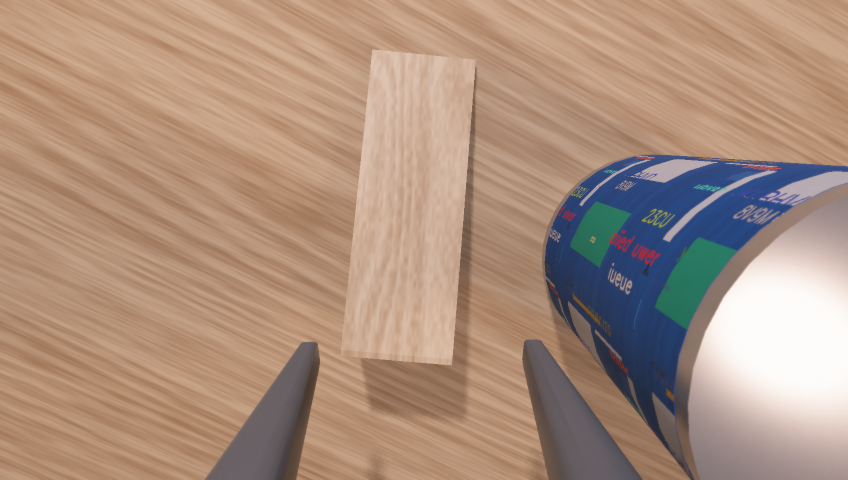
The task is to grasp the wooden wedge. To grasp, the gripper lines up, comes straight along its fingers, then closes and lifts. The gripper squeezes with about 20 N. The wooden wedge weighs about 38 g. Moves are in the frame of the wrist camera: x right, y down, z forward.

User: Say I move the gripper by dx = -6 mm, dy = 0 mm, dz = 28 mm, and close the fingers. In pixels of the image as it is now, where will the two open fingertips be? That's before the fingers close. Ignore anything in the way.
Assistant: (318, 332) and (488, 331)

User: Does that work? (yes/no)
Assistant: no
